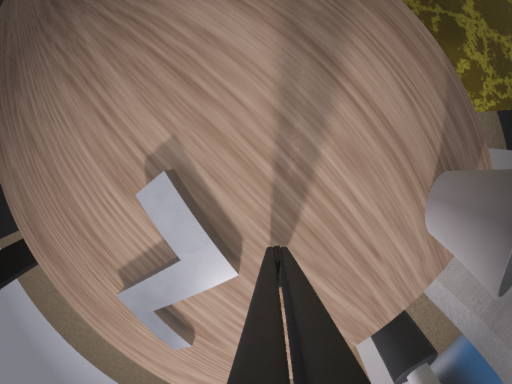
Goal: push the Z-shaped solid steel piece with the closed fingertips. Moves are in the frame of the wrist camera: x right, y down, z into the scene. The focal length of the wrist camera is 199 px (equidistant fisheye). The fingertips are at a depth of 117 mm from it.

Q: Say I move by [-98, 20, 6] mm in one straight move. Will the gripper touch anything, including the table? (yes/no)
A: yes

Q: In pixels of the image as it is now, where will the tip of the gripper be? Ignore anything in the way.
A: [141, 273]

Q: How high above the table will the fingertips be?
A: 8 mm

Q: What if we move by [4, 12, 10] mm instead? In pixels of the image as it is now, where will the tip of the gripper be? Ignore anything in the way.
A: [280, 270]

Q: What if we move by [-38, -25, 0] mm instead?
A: [212, 217]
